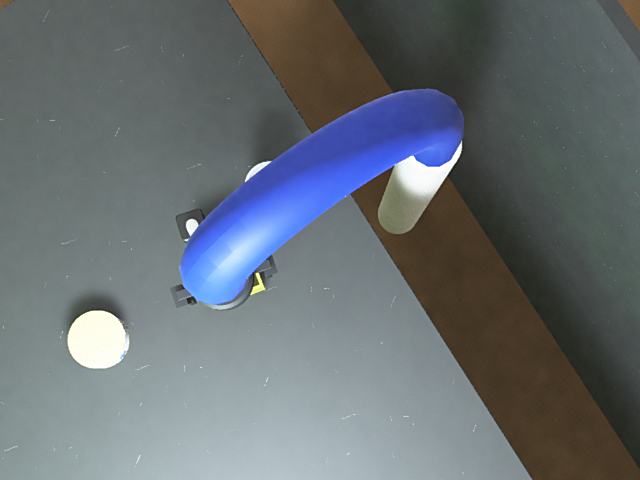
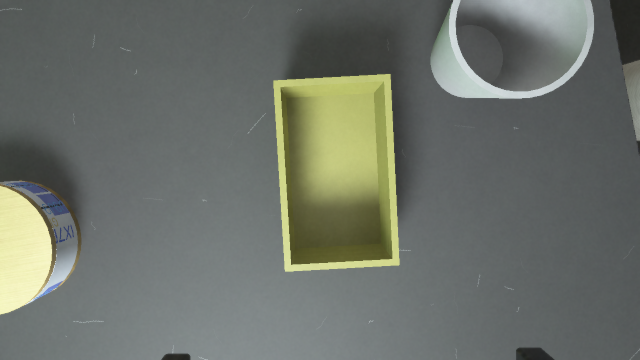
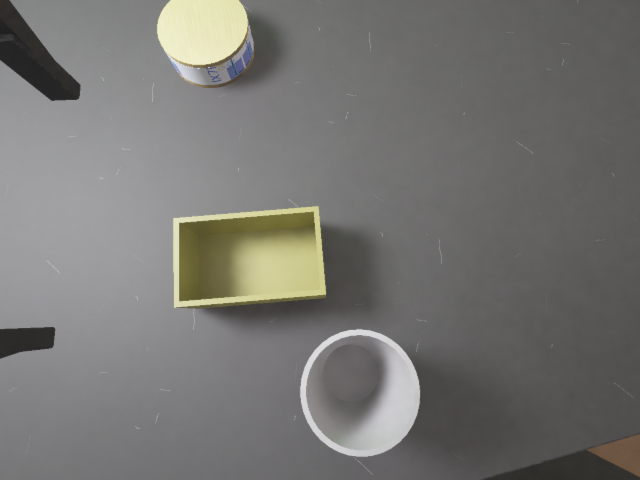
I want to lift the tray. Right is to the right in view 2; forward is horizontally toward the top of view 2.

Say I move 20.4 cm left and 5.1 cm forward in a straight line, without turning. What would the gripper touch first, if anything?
Nothing
